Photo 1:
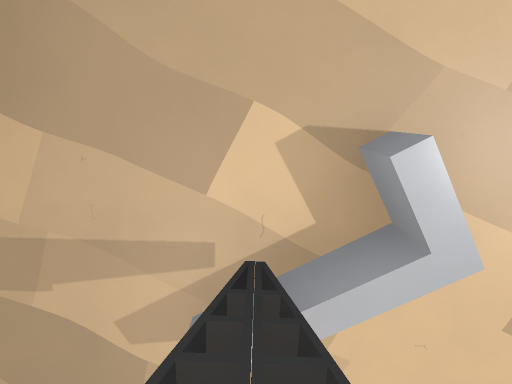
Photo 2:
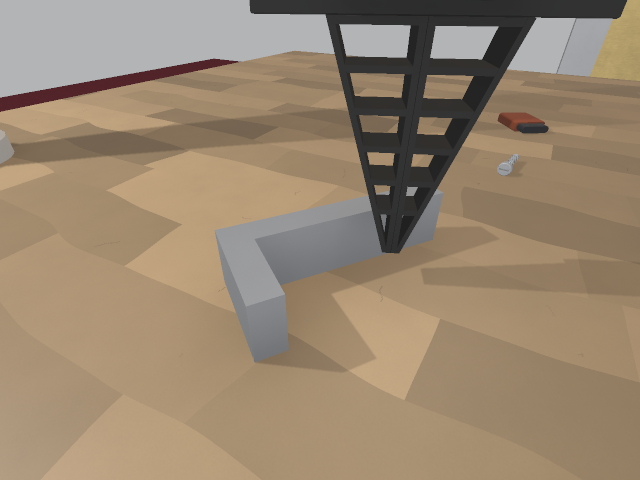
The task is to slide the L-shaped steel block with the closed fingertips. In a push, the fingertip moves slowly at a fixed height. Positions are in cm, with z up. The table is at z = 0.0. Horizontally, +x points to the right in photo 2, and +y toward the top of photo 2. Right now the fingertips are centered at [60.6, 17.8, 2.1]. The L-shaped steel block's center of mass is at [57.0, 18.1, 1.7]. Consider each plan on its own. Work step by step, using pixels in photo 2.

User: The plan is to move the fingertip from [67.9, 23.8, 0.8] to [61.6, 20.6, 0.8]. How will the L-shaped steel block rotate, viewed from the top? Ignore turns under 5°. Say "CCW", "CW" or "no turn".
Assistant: Center of mass: [321, 248]
Path: [480, 210] to [397, 235]
Looking along the push, its line passes 0.2 cm right of the center of mass.
That leaves almost no lever to turn it.
Answer: no turn

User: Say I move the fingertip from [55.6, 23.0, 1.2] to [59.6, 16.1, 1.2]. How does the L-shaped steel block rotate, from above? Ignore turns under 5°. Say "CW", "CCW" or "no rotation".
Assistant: Center of mass: [321, 248]
Path: [300, 209] to [374, 279]
Looking along the push, its line passes 1.3 cm left of the center of mass.
Pushing on the left turns it clockwise.
Answer: CW

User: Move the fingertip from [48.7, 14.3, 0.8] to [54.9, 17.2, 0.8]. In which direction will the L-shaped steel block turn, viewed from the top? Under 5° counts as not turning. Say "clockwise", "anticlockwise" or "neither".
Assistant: Center of mass: [321, 248]
Path: [141, 311] to [280, 272]
Looking along the push, its line passes 0.1 cm left of the center of mass.
That leaves almost no lever to turn it.
Answer: neither
